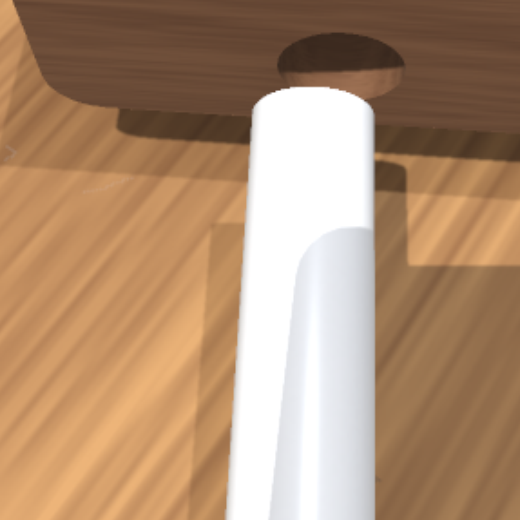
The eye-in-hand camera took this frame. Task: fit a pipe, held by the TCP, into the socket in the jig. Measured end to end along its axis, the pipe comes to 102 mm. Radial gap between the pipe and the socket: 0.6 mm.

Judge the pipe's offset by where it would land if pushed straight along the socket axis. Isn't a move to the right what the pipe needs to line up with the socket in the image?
Yes
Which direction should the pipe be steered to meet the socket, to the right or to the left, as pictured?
It should be steered to the right.
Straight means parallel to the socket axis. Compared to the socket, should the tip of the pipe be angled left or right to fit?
Right.
